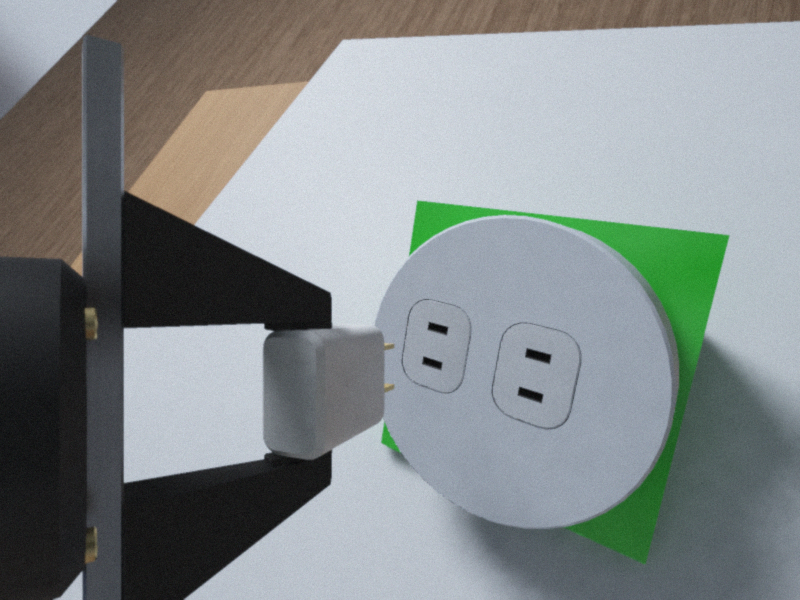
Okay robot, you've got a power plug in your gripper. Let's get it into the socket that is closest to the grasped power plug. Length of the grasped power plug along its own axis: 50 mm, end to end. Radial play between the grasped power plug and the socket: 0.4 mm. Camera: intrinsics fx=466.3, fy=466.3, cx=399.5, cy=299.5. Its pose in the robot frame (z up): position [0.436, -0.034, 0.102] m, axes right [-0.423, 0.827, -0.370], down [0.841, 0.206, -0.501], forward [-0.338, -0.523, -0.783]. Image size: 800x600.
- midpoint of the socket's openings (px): (434, 346)
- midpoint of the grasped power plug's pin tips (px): (385, 365)
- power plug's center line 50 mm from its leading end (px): (288, 395)
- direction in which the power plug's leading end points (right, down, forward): [0.39, 0.00, 0.92]
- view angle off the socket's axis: 30°
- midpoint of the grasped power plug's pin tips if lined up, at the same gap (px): (399, 356)
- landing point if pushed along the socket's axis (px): (422, 354)
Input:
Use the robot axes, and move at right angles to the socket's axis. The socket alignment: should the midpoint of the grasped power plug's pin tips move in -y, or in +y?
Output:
+y
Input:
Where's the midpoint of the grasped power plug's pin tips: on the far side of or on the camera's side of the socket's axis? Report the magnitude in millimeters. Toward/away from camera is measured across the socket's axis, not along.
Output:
far side, 6 mm
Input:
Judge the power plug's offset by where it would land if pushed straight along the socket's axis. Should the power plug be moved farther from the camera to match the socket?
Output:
No
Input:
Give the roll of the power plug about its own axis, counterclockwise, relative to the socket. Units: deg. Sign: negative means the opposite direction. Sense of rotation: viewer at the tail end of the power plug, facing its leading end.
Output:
12
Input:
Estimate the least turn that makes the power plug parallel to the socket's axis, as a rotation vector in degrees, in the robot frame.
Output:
[7, 5, -5]
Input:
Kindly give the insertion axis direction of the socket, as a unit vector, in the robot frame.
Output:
[-0.56, 0.00, -0.83]
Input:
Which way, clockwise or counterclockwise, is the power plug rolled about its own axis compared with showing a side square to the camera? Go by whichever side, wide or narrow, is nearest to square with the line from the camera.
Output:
clockwise
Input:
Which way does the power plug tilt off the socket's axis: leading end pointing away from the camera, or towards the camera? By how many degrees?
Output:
away, 10°
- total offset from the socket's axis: 6 mm
